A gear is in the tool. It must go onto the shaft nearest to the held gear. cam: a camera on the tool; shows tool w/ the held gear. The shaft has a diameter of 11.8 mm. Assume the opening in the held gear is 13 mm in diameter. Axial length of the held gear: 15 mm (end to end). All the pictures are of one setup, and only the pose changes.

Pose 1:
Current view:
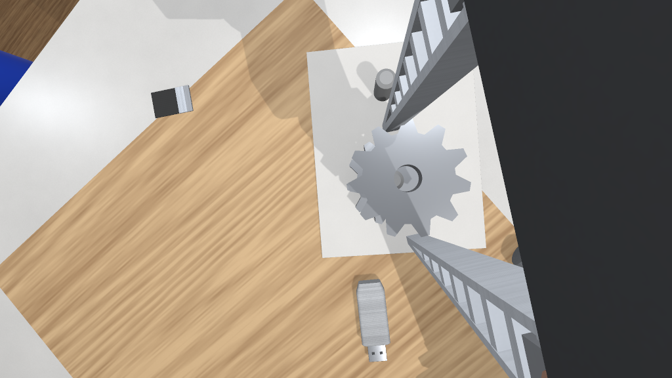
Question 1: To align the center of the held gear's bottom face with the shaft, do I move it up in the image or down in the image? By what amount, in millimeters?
down, 1 mm
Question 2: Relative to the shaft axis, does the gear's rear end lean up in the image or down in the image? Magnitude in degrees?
down, 0.3°
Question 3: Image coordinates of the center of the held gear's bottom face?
(405, 178)

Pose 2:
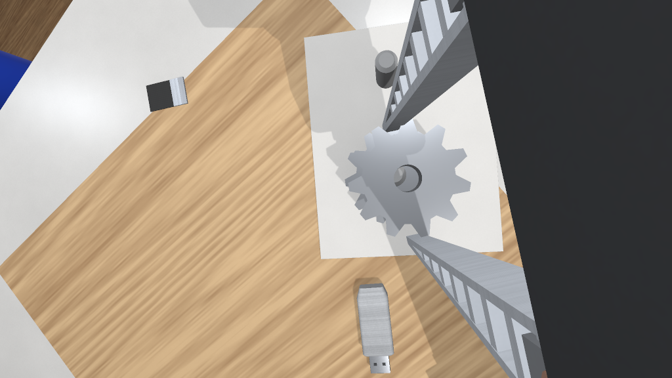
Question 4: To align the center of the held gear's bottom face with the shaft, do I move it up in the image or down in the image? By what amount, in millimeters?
up, 2 mm
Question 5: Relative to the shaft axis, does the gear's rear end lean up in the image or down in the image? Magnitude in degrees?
0.0°
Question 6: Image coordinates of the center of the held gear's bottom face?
(405, 178)

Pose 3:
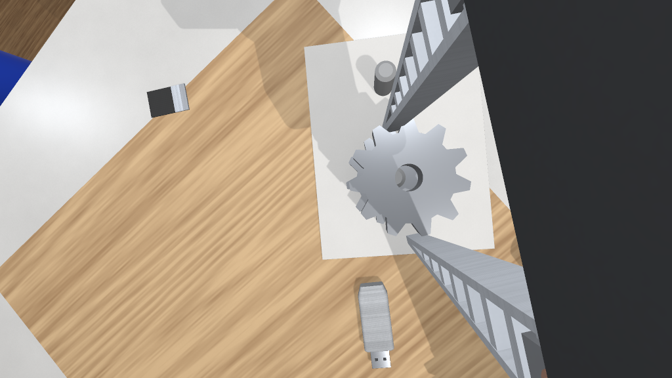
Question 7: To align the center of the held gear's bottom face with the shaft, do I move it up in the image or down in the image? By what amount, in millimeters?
up, 1 mm
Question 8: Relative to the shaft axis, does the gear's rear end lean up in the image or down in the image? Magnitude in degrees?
0.0°
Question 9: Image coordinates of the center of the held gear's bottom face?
(405, 178)

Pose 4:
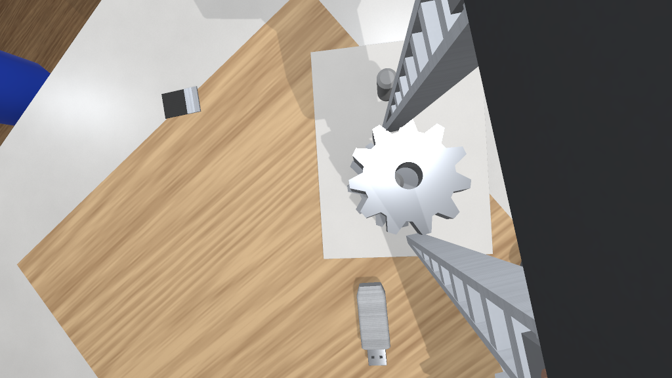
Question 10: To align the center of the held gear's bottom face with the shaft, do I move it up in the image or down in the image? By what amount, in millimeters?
down, 1 mm
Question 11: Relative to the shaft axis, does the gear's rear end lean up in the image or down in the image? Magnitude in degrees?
up, 7.4°
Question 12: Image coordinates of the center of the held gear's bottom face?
(405, 179)

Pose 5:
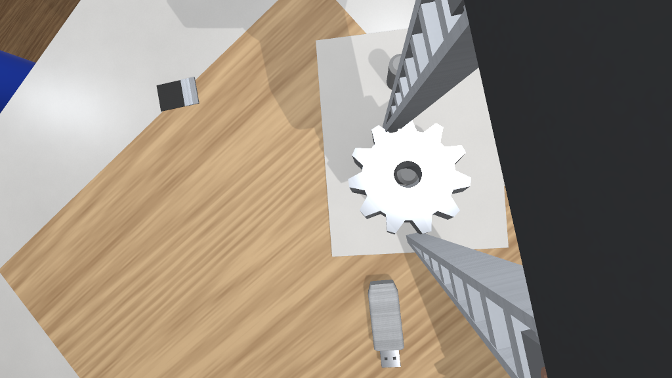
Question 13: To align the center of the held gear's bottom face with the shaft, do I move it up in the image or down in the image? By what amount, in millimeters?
up, 4 mm
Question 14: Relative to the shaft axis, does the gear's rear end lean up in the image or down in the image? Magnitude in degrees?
up, 10.9°
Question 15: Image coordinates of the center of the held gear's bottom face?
(405, 180)

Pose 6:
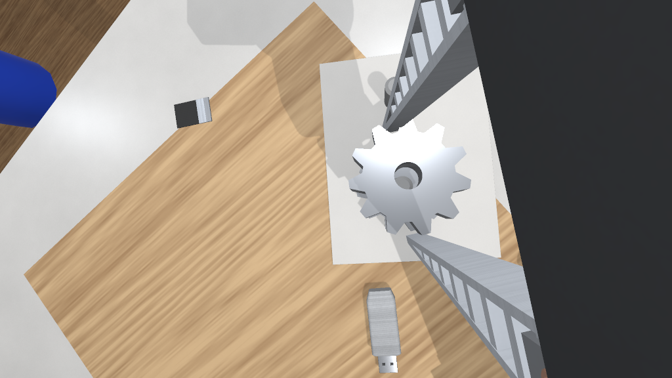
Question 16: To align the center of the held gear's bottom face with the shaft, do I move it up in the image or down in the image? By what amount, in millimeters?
down, 2 mm
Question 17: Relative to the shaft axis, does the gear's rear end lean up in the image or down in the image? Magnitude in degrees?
up, 3.4°
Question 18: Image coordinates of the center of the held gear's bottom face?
(405, 179)
